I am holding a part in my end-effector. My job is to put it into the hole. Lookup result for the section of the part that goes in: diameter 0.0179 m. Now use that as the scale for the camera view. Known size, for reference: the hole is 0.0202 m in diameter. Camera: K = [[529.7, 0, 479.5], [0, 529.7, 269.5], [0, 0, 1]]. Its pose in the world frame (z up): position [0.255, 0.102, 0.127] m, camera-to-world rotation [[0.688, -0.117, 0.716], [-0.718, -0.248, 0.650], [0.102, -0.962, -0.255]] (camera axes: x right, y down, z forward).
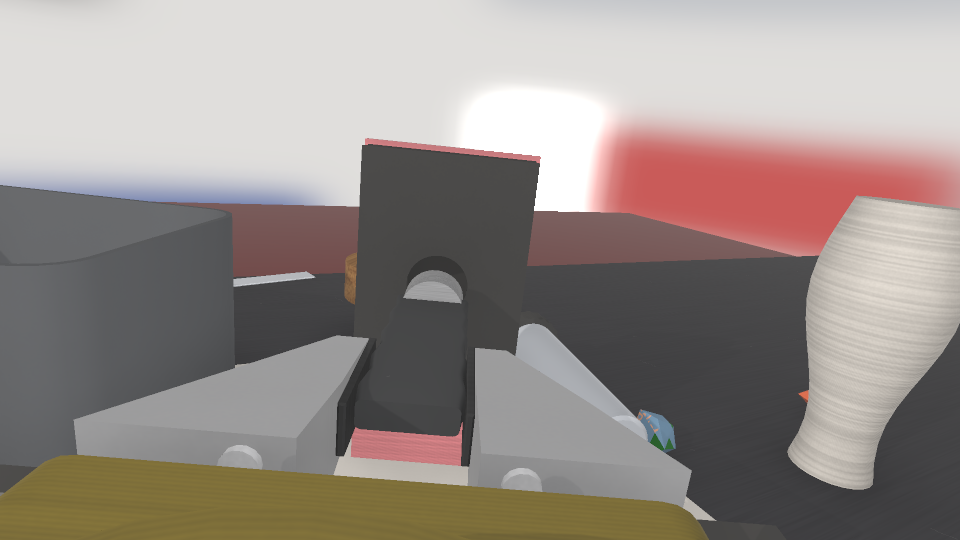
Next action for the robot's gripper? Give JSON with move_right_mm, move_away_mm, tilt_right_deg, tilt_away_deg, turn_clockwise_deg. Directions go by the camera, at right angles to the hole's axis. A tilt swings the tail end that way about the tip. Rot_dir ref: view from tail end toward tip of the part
{"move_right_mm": -0.1, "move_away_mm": -0.7, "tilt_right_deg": 0, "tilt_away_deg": 0, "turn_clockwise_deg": 0}
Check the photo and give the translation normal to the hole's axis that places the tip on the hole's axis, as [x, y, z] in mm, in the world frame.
[0.0, 0.0, 0.7]
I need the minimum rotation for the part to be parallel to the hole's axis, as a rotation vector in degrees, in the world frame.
[0, 0, 0]
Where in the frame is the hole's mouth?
(436, 285)
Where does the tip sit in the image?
(434, 297)
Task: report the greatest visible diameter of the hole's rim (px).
61
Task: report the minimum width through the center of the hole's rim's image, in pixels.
58
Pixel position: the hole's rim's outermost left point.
(407, 278)
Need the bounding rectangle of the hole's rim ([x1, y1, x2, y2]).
[406, 255, 467, 314]
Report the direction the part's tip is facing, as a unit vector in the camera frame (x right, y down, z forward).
[-0.01, -0.26, 0.96]
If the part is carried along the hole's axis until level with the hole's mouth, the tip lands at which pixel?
(436, 287)
